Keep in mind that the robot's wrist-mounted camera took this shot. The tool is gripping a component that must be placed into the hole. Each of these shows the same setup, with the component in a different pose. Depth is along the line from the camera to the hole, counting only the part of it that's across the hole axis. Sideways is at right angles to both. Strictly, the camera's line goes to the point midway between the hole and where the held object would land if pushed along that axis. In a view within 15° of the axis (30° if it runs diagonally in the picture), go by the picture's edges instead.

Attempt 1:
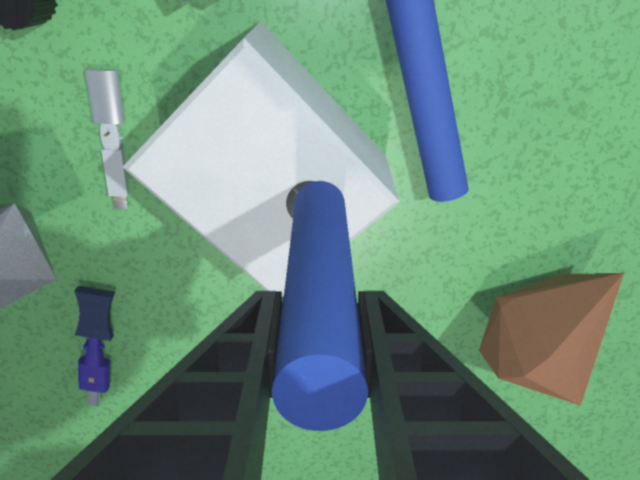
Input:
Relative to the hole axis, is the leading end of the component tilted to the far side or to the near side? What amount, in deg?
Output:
3 deg to the far side
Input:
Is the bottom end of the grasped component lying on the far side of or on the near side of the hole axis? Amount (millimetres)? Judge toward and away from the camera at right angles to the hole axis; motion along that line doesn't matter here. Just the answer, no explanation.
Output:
3 mm to the near side
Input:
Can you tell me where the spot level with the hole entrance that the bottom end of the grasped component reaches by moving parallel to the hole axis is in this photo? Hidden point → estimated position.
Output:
(320, 195)

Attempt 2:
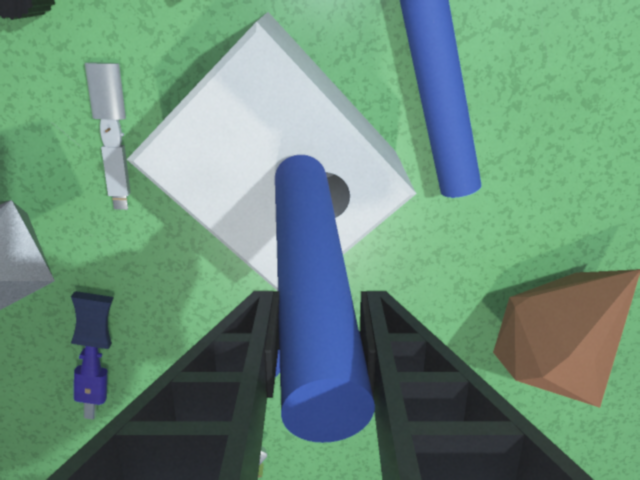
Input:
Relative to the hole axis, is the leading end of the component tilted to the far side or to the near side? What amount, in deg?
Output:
7 deg to the near side
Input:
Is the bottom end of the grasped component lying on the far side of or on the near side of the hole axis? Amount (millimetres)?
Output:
7 mm to the near side
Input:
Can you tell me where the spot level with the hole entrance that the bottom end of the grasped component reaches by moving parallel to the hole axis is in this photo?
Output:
(300, 176)

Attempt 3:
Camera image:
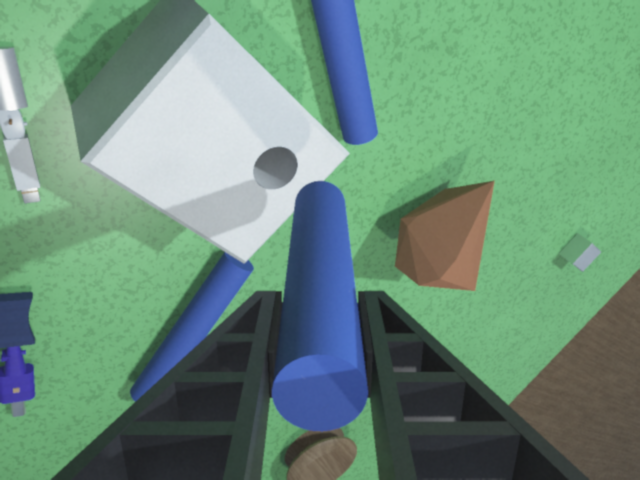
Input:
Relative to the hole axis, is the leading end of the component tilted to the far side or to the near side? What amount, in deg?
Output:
23 deg to the far side
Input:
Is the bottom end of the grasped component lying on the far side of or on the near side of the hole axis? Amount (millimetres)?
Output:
4 mm to the far side
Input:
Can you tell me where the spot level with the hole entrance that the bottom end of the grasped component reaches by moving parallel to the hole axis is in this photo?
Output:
(290, 168)

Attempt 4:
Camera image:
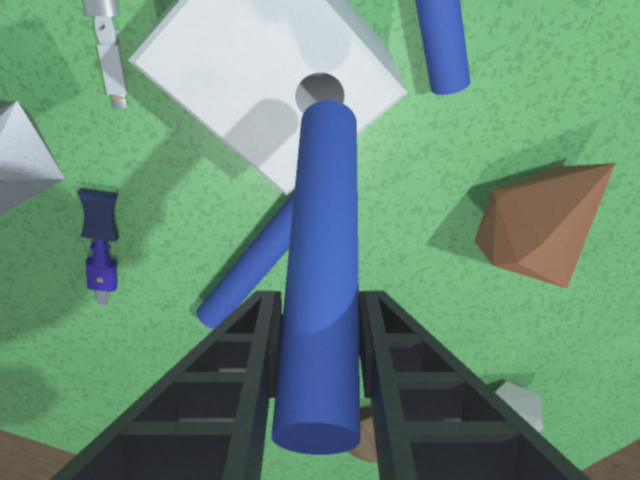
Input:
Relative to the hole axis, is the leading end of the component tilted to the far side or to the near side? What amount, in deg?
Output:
13 deg to the near side
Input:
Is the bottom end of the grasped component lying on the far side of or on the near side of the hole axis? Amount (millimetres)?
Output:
4 mm to the near side
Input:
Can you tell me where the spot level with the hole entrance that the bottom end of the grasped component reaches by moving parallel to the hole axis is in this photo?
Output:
(324, 84)

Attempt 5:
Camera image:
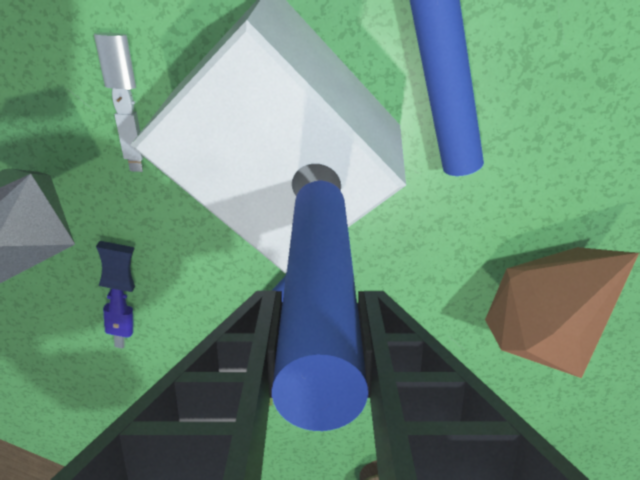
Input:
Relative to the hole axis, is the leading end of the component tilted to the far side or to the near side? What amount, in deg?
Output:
12 deg to the far side
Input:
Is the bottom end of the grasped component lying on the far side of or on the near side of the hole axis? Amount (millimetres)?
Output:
1 mm to the far side
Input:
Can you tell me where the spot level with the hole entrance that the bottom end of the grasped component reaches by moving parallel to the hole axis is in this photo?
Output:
(322, 188)

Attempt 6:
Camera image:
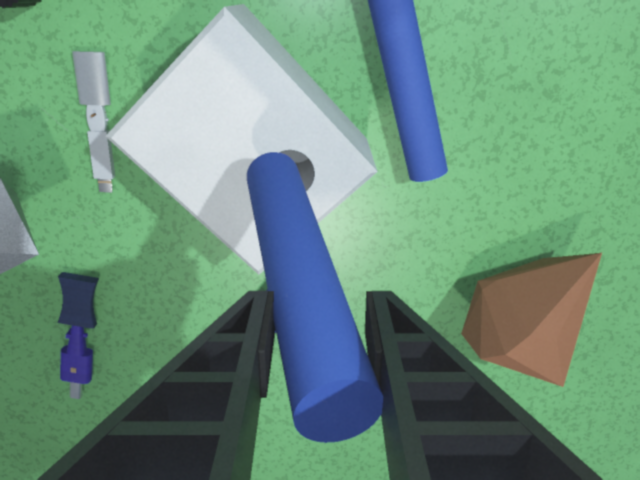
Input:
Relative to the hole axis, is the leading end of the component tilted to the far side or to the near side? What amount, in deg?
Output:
7 deg to the near side
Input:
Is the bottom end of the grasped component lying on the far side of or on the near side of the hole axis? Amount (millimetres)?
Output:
3 mm to the near side
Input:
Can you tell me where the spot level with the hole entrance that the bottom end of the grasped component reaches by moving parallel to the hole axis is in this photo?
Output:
(276, 160)

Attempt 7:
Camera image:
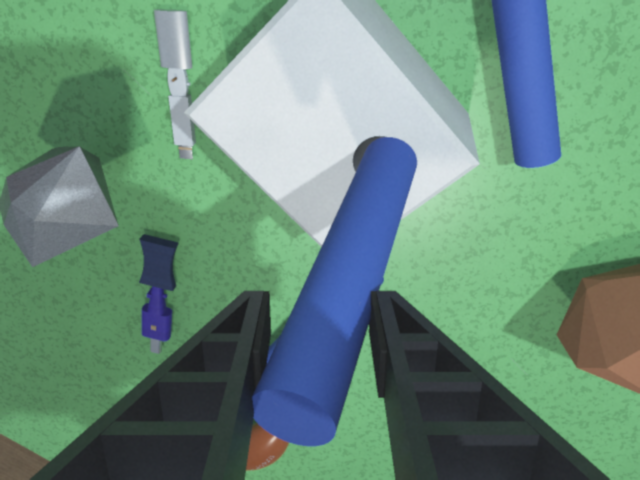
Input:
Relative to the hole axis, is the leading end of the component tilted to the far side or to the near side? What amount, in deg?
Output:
8 deg to the near side
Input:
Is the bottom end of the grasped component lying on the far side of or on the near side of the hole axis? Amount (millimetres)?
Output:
2 mm to the near side
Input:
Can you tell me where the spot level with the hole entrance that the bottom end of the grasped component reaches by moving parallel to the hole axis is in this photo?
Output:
(390, 158)

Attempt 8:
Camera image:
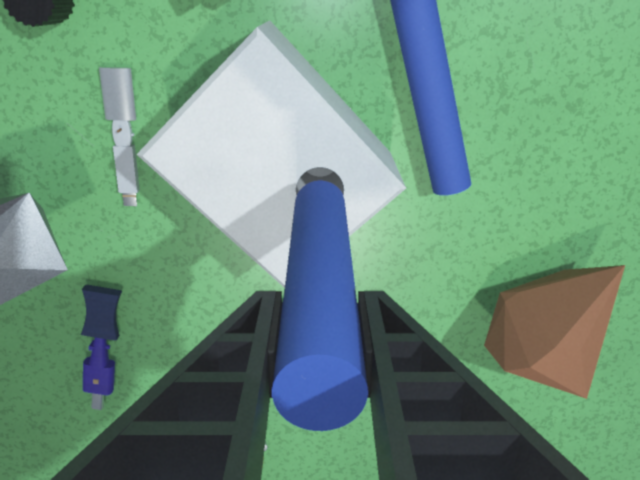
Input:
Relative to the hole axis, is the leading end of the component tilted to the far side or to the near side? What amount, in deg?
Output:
0 deg
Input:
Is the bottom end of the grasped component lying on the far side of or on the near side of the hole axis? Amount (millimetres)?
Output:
0 mm
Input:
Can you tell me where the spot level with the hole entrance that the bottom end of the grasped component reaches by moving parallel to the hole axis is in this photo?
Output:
(319, 190)
